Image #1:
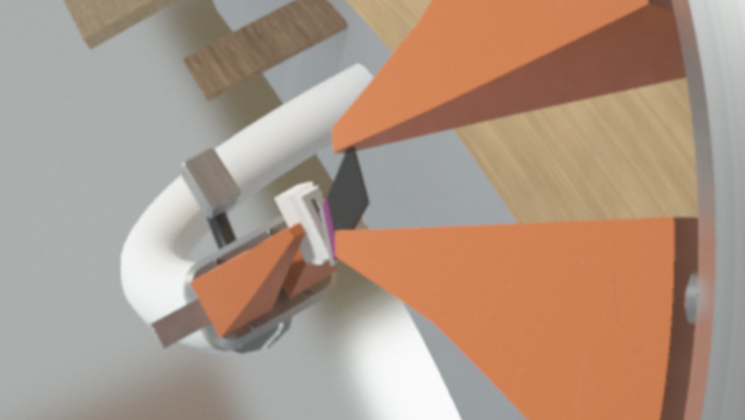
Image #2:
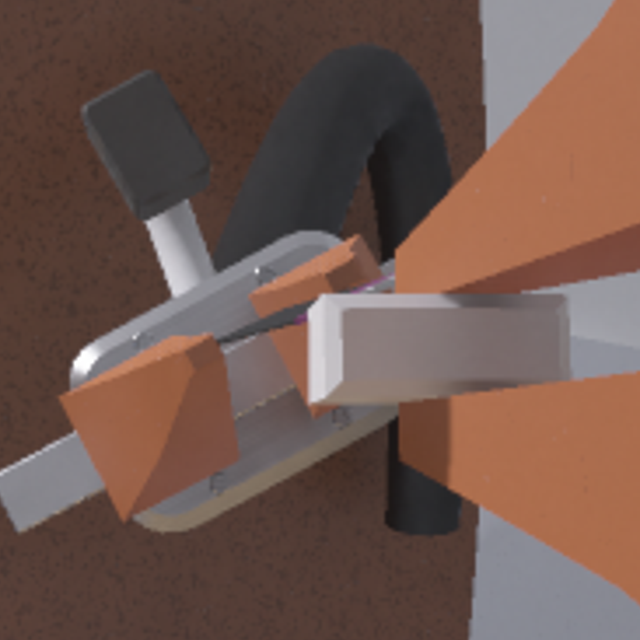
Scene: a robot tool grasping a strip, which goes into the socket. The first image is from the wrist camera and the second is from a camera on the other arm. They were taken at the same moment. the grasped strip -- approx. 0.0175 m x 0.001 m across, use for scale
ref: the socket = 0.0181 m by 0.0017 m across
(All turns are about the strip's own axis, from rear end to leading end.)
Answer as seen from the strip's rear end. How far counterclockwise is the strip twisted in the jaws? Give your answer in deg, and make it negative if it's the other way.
+6
